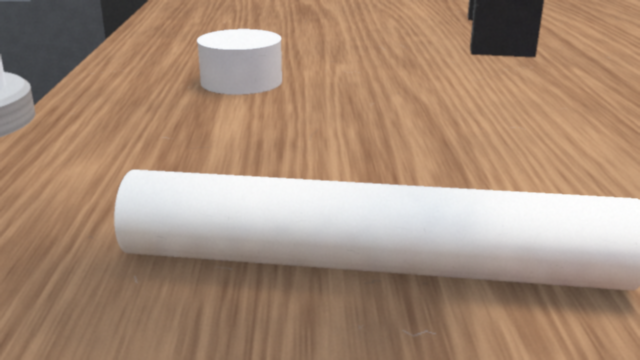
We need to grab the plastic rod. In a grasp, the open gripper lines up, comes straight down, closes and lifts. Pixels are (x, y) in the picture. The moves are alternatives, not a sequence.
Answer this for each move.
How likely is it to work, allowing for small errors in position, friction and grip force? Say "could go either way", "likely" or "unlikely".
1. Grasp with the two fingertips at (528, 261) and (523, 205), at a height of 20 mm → could go either way
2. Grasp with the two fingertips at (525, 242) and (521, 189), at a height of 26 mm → unlikely
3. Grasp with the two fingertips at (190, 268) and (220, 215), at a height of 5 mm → likely
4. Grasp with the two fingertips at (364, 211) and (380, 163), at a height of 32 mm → unlikely
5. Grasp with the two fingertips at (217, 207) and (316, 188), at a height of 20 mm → unlikely
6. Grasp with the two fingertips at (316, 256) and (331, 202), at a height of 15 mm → likely
